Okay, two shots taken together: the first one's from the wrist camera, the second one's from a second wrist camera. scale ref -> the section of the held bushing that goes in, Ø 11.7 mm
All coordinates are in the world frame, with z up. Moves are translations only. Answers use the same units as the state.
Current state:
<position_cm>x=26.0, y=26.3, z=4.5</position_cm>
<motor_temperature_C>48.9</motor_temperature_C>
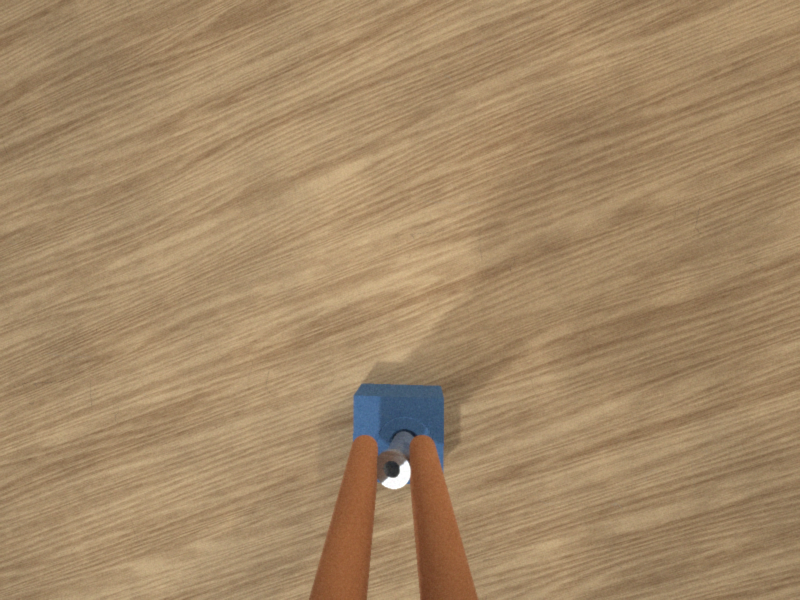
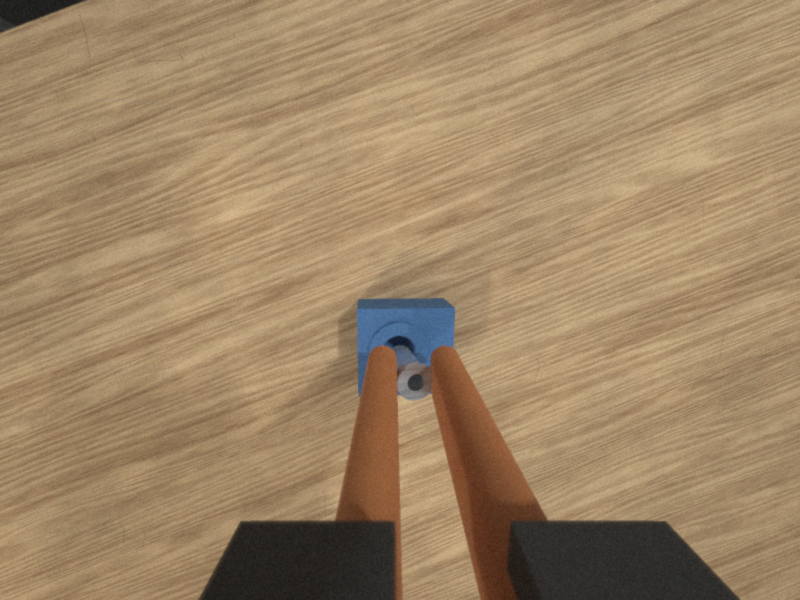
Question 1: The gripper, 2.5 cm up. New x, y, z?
x=26.0, y=26.3, z=7.0
